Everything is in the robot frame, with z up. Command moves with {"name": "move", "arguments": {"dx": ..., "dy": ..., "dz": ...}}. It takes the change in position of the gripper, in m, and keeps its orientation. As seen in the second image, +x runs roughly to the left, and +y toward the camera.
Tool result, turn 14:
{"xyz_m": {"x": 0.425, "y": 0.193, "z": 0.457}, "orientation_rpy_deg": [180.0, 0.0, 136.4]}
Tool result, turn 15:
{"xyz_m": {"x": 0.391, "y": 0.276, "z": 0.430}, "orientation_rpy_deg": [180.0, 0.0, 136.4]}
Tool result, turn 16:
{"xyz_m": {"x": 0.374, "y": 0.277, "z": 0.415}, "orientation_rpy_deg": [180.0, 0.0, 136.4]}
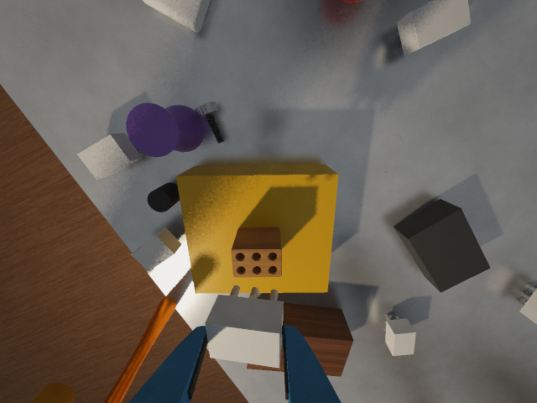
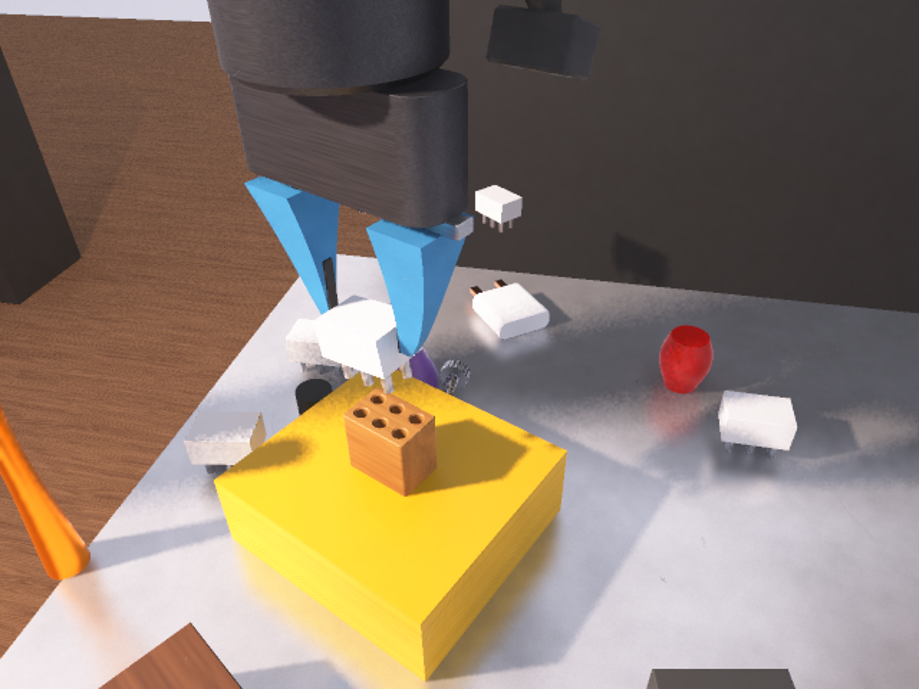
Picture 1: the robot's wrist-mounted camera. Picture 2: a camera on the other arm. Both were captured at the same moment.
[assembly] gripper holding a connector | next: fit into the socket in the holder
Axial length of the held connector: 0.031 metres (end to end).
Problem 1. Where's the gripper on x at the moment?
0.374
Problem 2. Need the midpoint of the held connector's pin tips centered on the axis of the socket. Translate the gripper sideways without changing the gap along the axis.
{"name": "move", "arguments": {"dx": -0.003, "dy": -0.004, "dz": 0.000}}
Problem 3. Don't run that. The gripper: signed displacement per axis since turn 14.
{"x": -0.051, "y": 0.084, "z": -0.042}
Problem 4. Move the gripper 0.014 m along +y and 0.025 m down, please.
{"name": "move", "arguments": {"dx": 0.000, "dy": 0.014, "dz": -0.025}}
